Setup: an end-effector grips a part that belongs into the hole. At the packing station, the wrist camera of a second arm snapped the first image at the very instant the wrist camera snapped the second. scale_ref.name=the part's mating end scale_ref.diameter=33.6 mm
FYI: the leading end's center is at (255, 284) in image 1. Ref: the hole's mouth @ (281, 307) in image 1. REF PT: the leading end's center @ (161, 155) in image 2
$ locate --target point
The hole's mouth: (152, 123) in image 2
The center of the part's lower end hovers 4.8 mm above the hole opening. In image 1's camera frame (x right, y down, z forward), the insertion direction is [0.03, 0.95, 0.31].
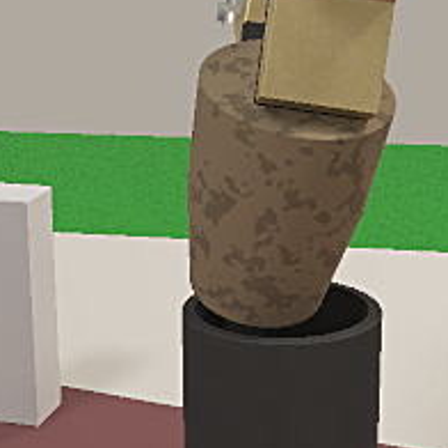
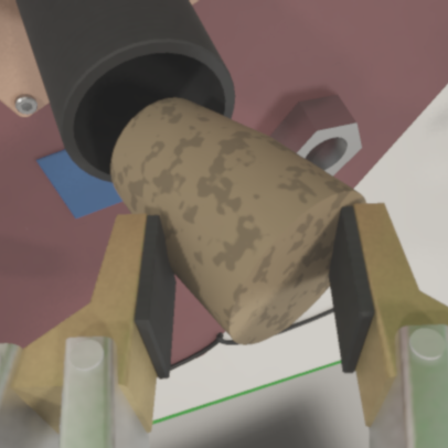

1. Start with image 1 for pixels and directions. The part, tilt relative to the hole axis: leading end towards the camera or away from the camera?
away
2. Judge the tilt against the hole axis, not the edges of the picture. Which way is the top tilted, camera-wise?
Toward the camera.
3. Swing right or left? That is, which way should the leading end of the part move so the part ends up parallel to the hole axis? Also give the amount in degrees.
10° right
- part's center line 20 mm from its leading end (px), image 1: (273, 200)
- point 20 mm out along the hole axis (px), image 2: (183, 192)
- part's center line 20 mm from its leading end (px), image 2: (218, 202)
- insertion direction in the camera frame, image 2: [-0.37, -0.84, 0.39]
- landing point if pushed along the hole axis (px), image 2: (155, 139)
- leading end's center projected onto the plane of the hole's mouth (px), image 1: (255, 307)
